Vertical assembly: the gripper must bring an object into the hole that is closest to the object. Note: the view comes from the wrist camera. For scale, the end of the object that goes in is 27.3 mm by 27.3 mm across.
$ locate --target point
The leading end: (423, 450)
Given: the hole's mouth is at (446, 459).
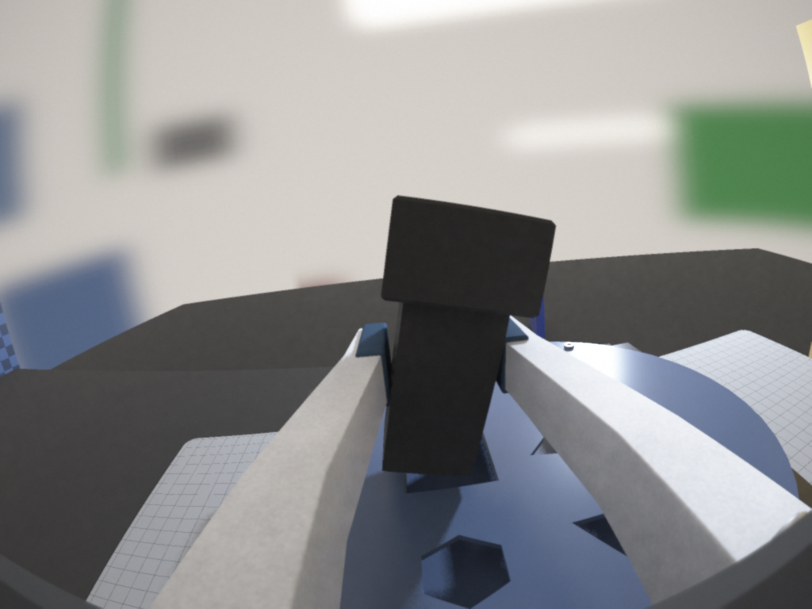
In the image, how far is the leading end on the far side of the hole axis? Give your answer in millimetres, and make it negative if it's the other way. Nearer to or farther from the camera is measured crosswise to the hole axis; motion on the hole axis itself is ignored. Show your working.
Leading end at (423, 450), hole at (446, 459)
Gap along the axis ≈ 5.8 mm
Pushed straight in, it lands at (425, 463)
Its miss has a component of 1.6 px nearer to the camera
Scale that way ≈ 1.79 px/mm
Offset = 1.6 / 1.79 = 0.9 mm
Answer: -0.9
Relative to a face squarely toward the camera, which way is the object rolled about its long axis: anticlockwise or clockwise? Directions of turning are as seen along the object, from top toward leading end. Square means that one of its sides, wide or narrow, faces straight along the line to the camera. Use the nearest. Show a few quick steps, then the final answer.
Across its leading end, its midline runs from (385, 447) to (460, 452)
Square to the camera, that would run from (386, 443) to (461, 456)
So it's rolled about 10° anticlockwise
Answer: Anticlockwise
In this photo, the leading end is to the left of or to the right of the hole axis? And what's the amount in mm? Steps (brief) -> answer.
Leading end at (423, 450), hole at (446, 459)
Gap along the axis ≈ 5.8 mm
Pushed straight in, it lands at (425, 463)
Its miss has a component of 21.5 px to the left
Scale that way ≈ 2.93 px/mm
Offset = 21.5 / 2.93 = 7.3 mm
Answer: Left, 7.3 mm
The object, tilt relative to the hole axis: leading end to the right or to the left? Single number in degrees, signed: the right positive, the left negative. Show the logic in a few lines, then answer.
Leading end at (423, 450)
50 mm back along its center line: (449, 306)
If it were straight, that would be at (402, 306)
The difference has a component of 46.3 px to the right
At about 3.54 px/mm, that's 46.3 / 3.54 = 13.1 mm
Its top leans asin(13.1 / 50) = 15° that way, so its leading end points to the left
Answer: -15
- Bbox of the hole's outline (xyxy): [405, 430, 495, 491]
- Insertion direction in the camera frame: [0.14, 0.95, 0.27]
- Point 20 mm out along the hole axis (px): (441, 410)
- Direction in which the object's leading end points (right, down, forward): [-0.13, 0.96, 0.27]
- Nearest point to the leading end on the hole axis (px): (445, 445)
